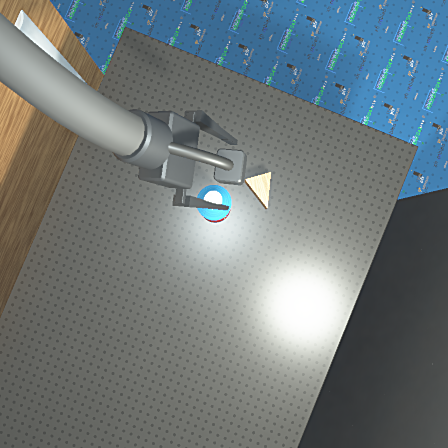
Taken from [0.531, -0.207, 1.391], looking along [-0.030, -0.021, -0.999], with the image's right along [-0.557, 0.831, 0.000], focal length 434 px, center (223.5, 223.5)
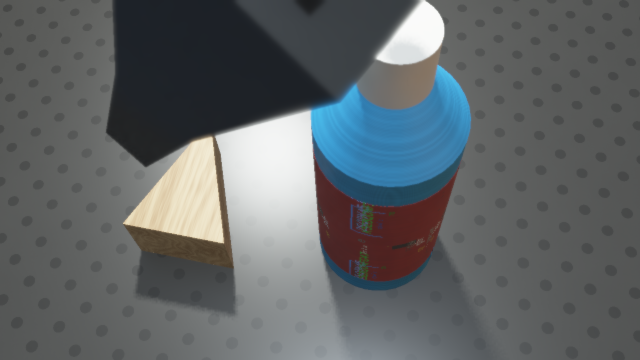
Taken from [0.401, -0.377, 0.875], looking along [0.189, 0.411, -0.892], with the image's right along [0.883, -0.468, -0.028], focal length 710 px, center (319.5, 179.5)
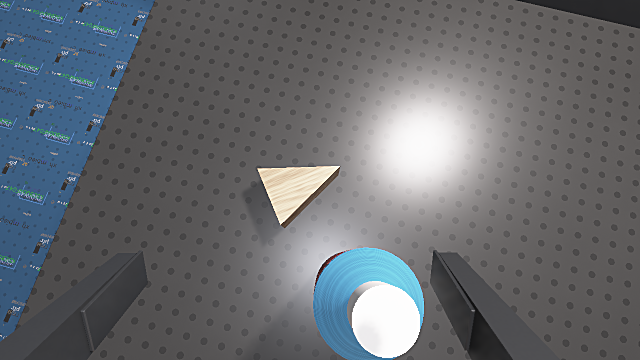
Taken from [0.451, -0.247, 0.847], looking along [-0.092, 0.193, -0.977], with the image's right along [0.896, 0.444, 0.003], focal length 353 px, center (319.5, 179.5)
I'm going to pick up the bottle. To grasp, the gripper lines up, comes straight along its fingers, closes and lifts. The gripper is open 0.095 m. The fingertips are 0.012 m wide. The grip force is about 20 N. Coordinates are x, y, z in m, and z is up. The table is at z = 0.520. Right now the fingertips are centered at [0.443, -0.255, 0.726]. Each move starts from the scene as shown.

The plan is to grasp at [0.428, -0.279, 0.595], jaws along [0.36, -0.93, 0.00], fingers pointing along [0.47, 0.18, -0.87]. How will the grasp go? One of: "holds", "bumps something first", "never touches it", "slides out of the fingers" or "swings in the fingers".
never touches it

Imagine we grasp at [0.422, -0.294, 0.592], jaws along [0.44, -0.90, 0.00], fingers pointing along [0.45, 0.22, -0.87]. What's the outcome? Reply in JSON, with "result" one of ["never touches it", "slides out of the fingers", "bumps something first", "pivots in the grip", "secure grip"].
{"result": "never touches it"}

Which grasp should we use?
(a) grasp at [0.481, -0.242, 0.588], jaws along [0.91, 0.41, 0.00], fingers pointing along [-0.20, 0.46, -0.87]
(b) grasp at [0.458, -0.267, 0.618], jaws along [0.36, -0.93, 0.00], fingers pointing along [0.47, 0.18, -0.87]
(a)

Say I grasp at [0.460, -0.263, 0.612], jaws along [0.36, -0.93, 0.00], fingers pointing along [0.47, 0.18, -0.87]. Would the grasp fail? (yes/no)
yes

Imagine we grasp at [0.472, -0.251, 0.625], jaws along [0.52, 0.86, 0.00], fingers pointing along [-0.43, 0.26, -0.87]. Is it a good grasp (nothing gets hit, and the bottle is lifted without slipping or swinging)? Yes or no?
Yes

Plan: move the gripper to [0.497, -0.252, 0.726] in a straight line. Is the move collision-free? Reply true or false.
true

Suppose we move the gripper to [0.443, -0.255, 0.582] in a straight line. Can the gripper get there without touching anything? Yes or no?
No
